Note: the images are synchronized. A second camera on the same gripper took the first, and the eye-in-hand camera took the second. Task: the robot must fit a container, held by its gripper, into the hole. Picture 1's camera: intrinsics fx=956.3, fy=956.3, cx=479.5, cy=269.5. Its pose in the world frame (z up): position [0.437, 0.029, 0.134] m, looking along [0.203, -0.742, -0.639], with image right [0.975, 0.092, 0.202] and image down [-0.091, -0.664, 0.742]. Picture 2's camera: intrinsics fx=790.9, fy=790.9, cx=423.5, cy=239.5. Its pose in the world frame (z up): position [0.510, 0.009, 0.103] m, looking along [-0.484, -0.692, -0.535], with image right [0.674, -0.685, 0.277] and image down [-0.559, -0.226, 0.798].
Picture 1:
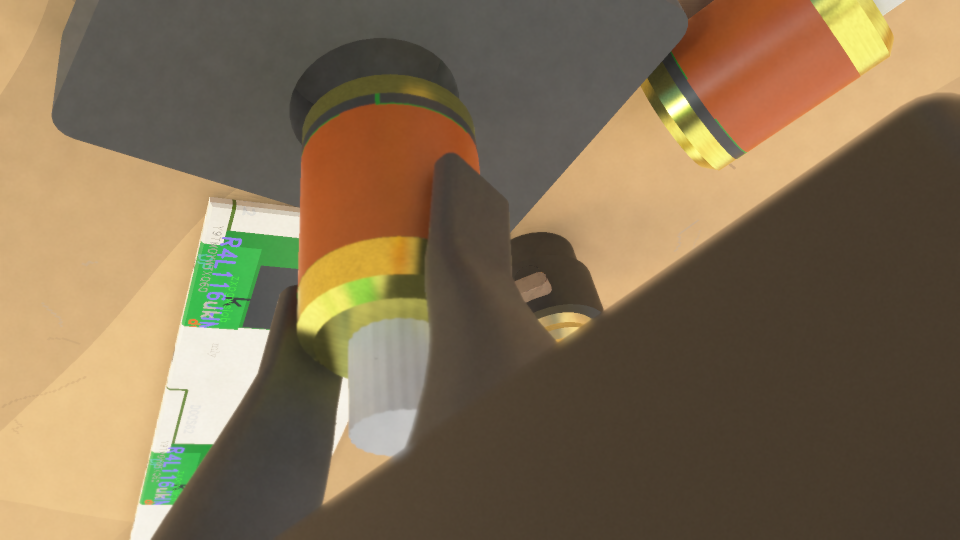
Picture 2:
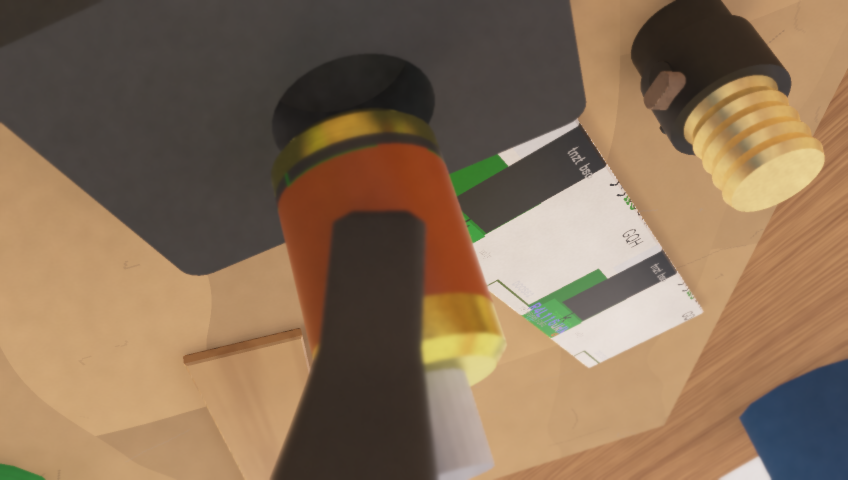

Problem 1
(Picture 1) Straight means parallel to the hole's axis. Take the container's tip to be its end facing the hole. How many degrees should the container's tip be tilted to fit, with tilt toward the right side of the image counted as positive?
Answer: -7°

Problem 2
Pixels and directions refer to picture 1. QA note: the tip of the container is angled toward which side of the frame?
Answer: Right
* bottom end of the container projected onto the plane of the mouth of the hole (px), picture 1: [380, 88]

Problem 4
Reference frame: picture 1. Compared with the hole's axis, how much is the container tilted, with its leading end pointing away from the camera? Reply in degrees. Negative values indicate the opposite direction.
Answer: -5
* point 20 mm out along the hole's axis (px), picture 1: [394, 199]
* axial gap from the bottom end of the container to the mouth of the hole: 9.3 mm

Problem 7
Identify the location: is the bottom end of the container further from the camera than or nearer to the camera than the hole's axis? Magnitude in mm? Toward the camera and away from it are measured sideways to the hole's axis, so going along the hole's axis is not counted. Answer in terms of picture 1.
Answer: nearer, 3.9 mm

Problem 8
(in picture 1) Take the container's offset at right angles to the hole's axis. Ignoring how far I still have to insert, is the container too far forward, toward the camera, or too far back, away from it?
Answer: It's too far forward.
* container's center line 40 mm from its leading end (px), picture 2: [427, 412]
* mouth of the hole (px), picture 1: [375, 109]
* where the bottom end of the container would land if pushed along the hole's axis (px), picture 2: [338, 106]
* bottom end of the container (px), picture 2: [351, 151]
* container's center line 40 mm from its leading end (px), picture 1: [399, 368]
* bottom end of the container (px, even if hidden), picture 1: [388, 128]
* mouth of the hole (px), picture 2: [355, 118]

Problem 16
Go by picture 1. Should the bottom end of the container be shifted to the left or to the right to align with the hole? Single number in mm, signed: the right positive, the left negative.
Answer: -1.3

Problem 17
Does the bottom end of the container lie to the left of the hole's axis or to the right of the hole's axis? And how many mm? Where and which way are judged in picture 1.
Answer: right, 1.3 mm
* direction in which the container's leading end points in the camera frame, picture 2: [-0.28, -0.87, 0.41]

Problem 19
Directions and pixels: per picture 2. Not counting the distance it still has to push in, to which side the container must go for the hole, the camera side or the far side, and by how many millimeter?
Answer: To the far side, 3.6 mm.

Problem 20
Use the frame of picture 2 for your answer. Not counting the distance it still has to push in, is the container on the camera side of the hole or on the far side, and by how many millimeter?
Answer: On the camera side, 3.6 mm.
